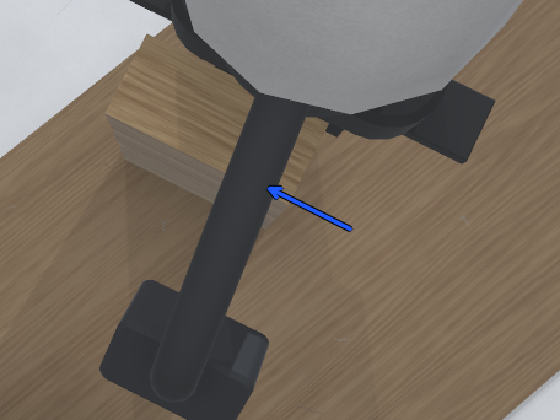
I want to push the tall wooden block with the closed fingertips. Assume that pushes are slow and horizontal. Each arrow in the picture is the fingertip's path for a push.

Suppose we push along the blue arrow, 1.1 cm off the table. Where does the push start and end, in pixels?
From (350, 228) to (269, 188)

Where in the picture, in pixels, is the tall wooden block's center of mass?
(213, 143)

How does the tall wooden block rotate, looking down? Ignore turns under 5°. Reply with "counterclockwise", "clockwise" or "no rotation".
no rotation
